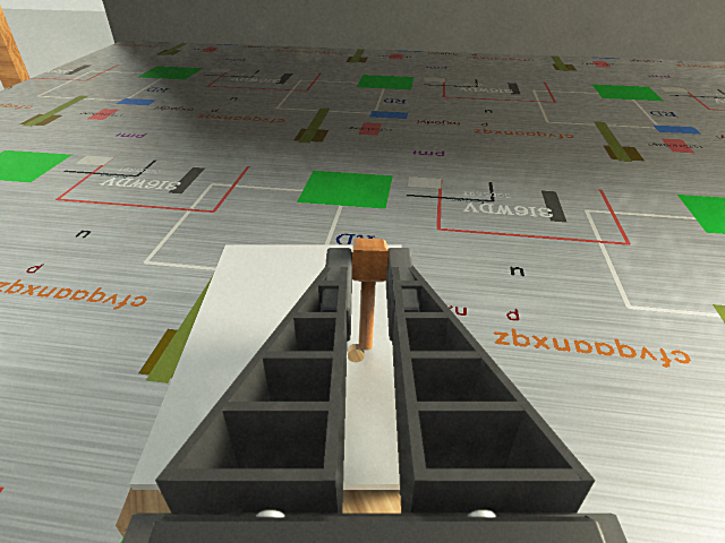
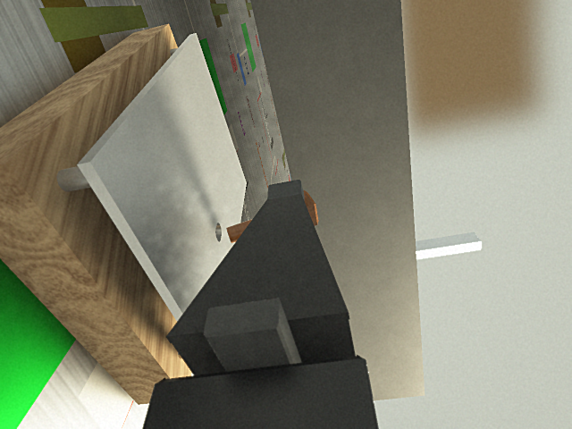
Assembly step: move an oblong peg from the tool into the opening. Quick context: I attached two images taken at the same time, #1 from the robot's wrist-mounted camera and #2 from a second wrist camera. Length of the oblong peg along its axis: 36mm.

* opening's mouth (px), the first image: (355, 352)
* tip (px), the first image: (365, 344)
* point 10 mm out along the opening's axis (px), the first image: (355, 331)
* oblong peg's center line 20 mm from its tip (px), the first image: (367, 289)
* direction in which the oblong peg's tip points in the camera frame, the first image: [-0.04, 0.94, 0.34]
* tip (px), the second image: (228, 235)
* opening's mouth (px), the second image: (218, 232)
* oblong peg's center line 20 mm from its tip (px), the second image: (276, 219)
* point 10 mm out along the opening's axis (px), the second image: (243, 228)
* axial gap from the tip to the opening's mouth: 2.8 mm
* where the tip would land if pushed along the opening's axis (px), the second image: (221, 236)
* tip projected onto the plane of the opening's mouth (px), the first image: (365, 350)
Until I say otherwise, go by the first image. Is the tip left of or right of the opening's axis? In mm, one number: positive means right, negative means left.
3.3
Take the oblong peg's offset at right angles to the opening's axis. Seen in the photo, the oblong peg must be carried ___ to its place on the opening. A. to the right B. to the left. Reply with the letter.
B
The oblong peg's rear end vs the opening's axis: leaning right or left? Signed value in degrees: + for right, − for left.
2.3
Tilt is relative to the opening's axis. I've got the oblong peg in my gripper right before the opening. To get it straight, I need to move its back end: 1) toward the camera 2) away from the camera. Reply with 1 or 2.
1
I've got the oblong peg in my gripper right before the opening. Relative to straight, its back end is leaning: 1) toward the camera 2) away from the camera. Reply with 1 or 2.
2
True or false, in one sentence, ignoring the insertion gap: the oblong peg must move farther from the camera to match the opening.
False, it must not move farther from the camera.
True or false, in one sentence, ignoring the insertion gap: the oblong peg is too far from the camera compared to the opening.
True, it is too far from the camera.
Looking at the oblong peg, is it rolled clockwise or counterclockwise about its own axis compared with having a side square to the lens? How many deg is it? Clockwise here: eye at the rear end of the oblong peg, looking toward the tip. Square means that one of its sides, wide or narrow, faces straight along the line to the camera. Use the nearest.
1.9° counterclockwise
